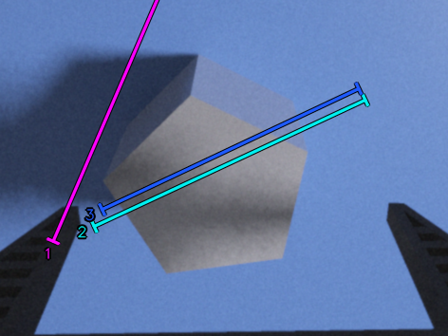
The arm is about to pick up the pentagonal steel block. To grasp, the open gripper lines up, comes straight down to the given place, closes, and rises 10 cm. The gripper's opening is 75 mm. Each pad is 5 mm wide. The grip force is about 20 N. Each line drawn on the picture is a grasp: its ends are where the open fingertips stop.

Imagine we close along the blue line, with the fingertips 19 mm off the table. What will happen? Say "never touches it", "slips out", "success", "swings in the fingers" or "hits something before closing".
success
